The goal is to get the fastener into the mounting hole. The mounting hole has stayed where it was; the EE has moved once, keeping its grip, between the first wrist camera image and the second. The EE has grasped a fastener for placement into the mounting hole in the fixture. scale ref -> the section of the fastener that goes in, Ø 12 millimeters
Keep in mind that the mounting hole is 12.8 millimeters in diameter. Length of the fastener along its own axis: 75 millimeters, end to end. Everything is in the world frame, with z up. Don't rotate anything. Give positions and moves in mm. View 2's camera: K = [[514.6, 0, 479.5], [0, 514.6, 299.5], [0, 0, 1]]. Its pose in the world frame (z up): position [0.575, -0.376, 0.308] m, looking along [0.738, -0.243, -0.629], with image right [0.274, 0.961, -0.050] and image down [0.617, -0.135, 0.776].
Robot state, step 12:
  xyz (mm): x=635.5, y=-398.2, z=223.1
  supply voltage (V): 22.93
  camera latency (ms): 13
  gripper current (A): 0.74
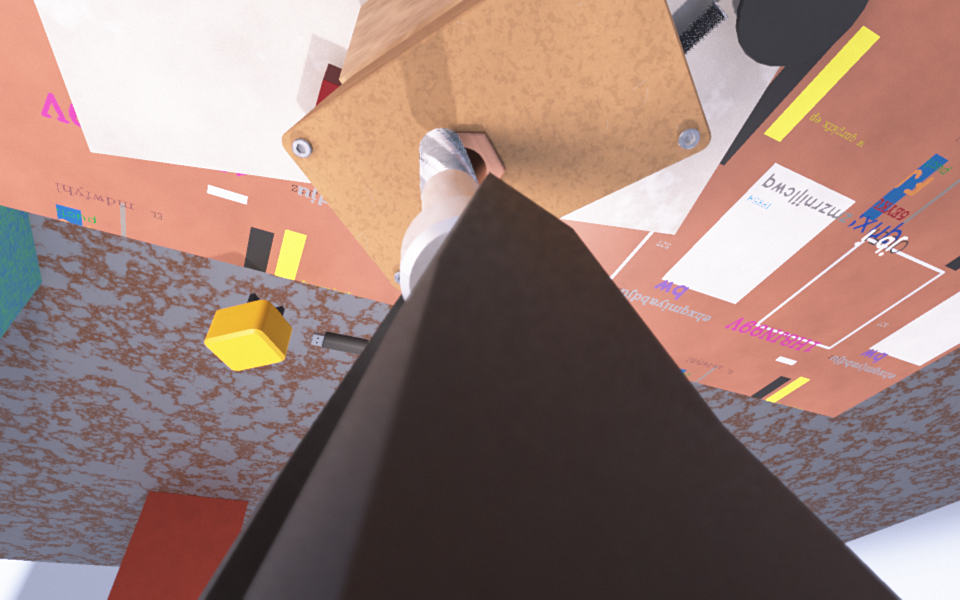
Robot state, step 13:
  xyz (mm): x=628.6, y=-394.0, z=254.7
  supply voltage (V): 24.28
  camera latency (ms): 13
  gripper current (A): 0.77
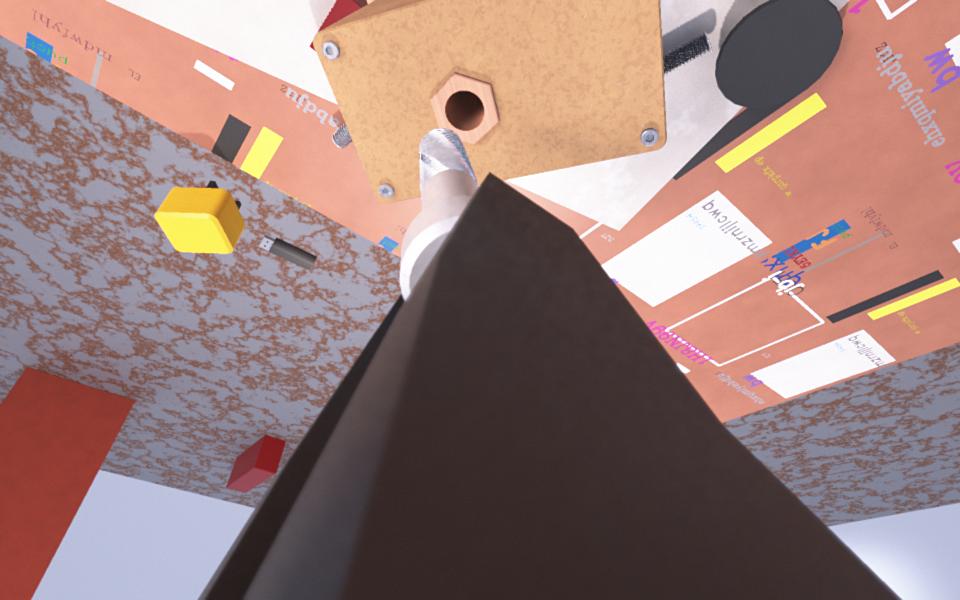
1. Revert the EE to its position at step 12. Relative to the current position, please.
x=6.9, y=-4.2, z=-31.6
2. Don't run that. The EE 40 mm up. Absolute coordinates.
x=628.6, y=-394.0, z=294.7
